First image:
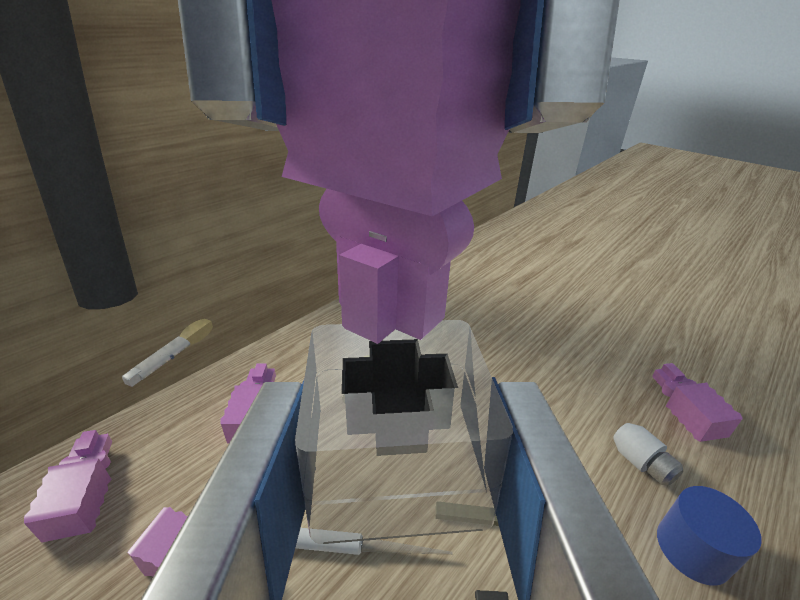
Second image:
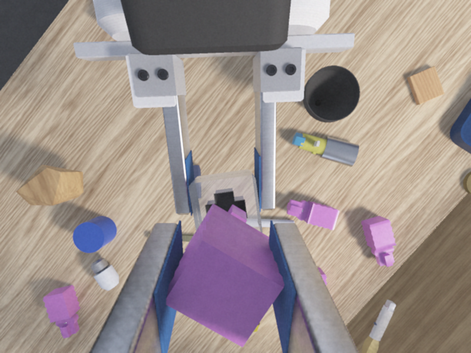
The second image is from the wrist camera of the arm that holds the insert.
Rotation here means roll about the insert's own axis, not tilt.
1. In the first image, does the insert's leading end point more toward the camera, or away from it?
away
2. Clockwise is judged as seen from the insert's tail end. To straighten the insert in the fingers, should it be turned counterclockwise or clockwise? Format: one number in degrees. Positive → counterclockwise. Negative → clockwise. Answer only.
31
